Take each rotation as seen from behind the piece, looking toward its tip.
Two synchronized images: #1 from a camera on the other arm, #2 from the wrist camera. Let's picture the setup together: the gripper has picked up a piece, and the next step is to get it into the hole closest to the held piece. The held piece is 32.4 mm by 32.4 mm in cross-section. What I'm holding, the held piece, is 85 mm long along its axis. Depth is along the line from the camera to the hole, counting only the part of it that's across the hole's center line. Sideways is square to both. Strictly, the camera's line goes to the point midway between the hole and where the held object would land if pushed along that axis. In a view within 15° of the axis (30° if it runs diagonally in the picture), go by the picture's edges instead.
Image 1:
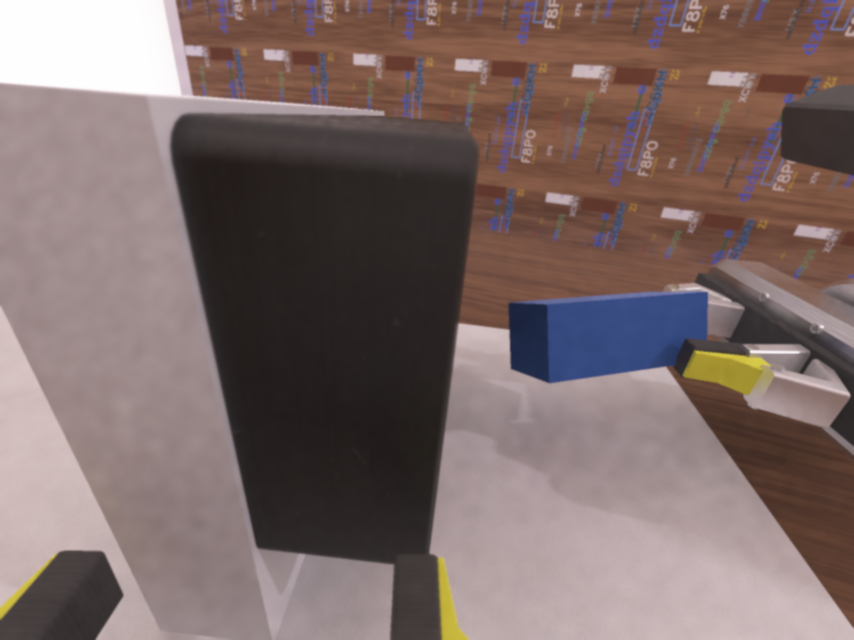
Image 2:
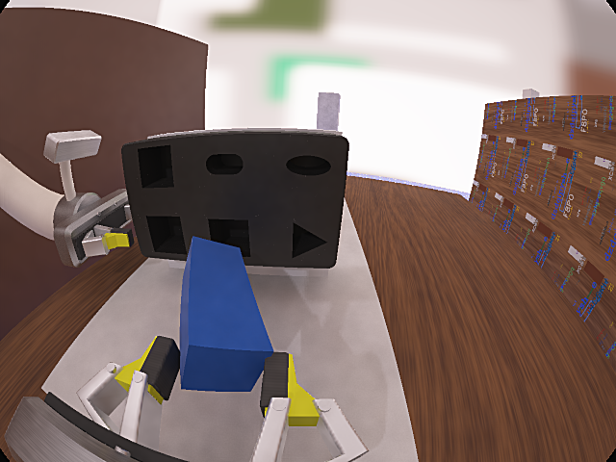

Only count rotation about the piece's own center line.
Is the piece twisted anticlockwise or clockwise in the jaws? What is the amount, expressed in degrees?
Clockwise, 23°
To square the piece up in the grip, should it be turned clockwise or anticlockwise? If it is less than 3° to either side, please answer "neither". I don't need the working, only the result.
Anticlockwise
